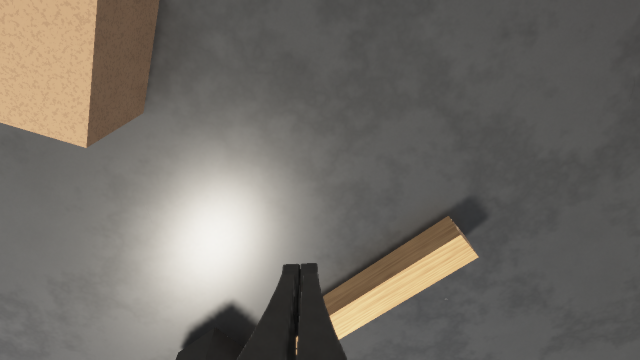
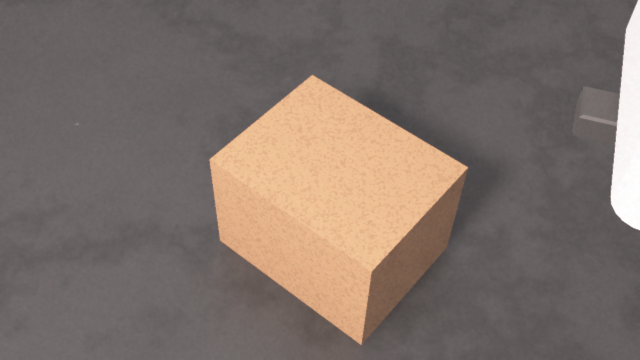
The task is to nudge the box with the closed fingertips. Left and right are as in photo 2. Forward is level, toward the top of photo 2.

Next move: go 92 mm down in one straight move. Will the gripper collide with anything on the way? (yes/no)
no
